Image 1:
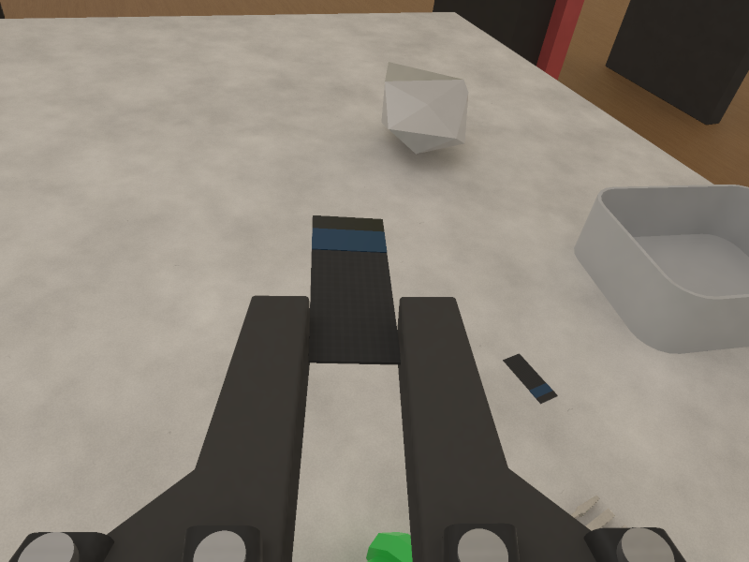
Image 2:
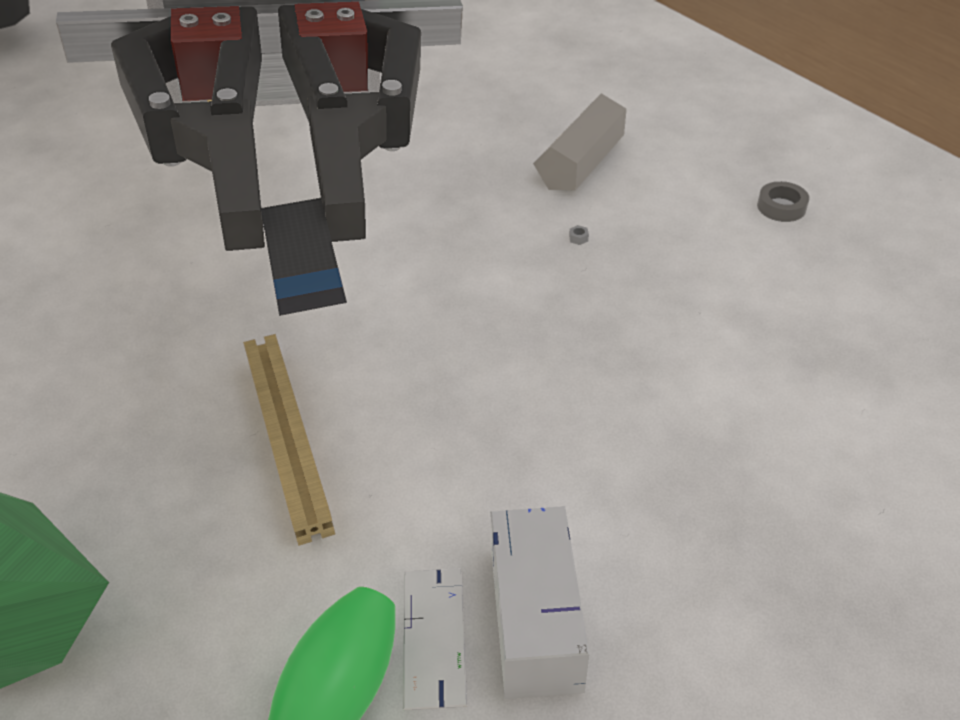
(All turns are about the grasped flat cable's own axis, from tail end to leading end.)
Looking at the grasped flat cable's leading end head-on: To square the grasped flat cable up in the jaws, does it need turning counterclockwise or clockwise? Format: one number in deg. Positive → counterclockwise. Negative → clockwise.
-5
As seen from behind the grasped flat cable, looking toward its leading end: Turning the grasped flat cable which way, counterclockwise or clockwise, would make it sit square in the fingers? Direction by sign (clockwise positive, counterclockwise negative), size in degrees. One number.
-5
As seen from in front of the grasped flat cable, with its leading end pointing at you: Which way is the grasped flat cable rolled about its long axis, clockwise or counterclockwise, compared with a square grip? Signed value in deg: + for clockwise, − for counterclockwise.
-5
